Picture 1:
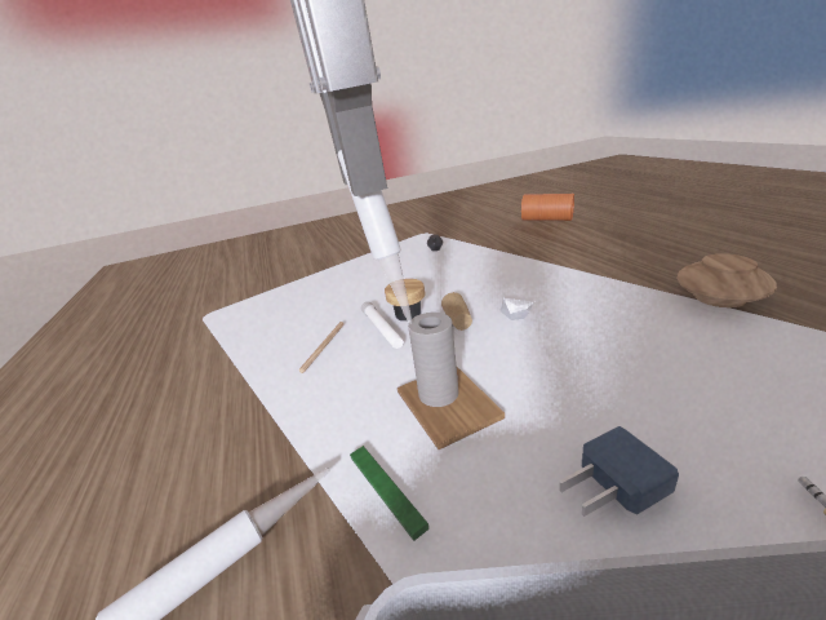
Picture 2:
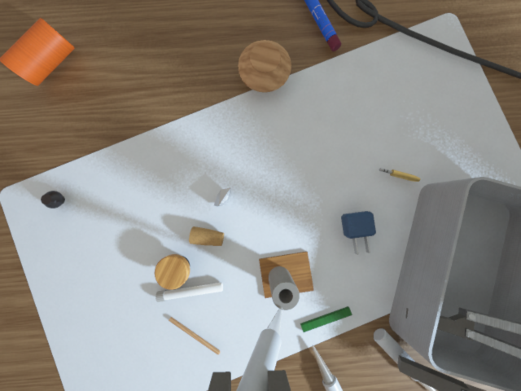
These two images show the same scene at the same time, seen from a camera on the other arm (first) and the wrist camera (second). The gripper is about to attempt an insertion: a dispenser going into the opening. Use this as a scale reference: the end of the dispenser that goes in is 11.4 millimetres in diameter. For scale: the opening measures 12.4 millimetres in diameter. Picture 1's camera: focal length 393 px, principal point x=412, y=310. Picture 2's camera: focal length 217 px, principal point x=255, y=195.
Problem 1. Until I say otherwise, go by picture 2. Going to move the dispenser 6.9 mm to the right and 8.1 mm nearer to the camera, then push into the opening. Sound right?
No. Tilt the dispenser's rear end 19° to the right, pivoting on its tip. Then make that move, and guide it straight in.
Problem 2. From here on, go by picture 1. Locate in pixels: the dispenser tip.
x=410, y=322
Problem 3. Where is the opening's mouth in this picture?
x=429, y=322
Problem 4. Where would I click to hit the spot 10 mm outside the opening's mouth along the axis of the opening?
x=427, y=306
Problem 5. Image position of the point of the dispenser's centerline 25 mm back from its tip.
x=396, y=279
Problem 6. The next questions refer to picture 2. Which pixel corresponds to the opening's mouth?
x=285, y=296
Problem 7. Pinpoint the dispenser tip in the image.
x=281, y=307
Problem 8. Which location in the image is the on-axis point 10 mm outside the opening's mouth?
x=287, y=301
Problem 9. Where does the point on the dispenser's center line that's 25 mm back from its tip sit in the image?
x=274, y=326
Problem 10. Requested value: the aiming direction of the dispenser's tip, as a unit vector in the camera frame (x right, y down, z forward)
[0.30, -0.06, 0.95]
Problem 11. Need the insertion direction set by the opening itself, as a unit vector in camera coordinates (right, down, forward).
[0.00, 0.05, 1.00]
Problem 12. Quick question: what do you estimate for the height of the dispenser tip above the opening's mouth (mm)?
0.5
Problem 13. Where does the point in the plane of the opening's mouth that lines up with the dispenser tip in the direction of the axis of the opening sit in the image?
x=280, y=307
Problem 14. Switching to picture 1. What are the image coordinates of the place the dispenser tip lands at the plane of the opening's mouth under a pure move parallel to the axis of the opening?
x=410, y=323
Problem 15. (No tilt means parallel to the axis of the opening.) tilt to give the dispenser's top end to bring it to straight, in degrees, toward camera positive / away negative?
+16°
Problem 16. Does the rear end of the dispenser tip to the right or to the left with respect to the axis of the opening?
Left
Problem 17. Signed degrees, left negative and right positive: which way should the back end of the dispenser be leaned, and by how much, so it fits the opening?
+10°
